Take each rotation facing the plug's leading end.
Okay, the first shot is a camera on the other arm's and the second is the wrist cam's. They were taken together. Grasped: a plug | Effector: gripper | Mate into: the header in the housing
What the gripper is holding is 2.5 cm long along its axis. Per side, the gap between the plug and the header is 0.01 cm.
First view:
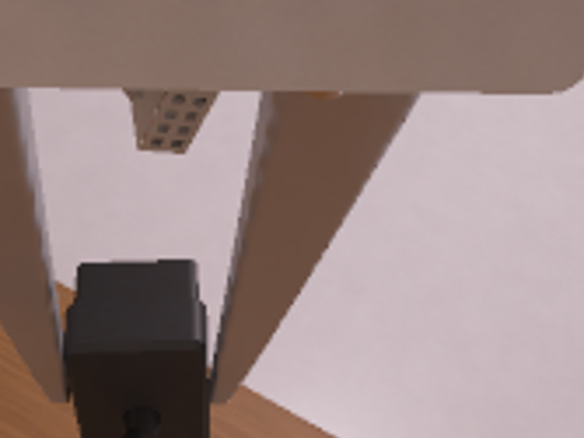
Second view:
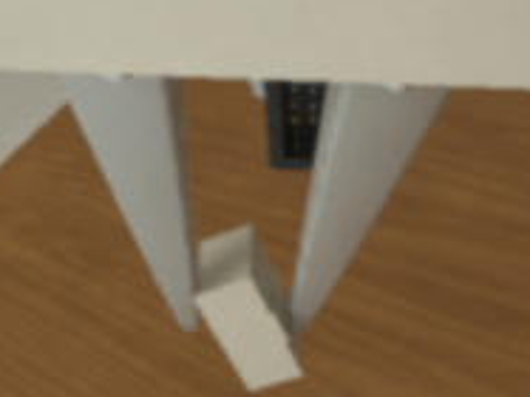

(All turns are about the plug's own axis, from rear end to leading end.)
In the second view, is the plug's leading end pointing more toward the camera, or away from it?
away

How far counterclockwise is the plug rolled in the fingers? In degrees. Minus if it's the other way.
-25

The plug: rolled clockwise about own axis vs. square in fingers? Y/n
yes
